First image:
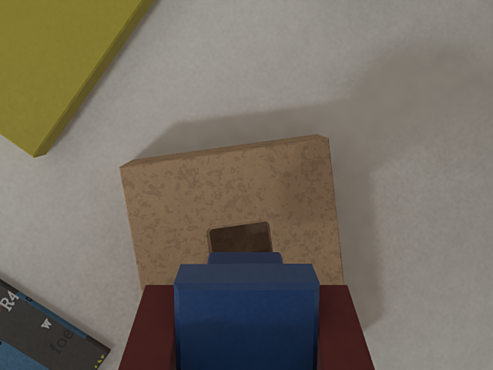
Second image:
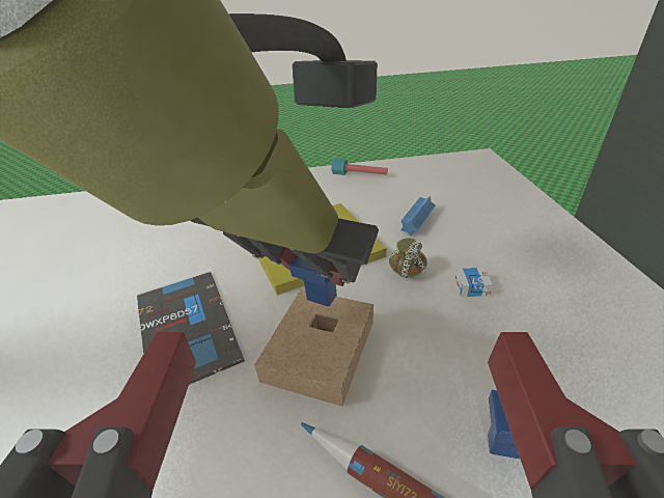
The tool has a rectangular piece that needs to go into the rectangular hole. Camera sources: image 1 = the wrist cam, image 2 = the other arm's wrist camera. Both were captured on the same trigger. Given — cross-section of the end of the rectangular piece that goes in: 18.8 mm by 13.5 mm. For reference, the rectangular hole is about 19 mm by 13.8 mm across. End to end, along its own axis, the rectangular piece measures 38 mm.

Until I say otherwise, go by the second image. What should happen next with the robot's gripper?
Twist the rectangular piece 8° counterclockwise, as seen from its rear end. Then slide it straight in.
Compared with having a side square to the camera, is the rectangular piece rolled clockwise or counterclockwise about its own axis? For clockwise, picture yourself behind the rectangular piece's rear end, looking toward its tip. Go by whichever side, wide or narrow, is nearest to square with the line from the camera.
Clockwise
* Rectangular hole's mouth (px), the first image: (242, 247)
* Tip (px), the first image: (245, 277)
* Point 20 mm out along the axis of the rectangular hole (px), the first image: (244, 268)
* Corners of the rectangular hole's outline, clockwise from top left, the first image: (208, 230), (269, 221), (274, 263), (215, 272)
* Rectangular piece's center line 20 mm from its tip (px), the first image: (245, 310)
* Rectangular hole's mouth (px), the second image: (324, 322)
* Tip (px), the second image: (322, 297)
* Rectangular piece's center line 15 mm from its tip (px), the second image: (319, 282)
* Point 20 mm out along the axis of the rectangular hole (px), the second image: (322, 304)
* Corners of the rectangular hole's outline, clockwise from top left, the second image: (316, 313), (339, 318), (333, 331), (309, 326)
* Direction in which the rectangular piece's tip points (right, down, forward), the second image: [0.07, 0.78, 0.62]
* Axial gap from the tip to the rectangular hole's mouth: 27 mm
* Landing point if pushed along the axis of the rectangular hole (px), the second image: (324, 322)
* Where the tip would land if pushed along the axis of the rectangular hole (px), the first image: (242, 247)
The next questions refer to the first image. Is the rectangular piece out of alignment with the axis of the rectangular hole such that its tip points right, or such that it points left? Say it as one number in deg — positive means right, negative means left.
1
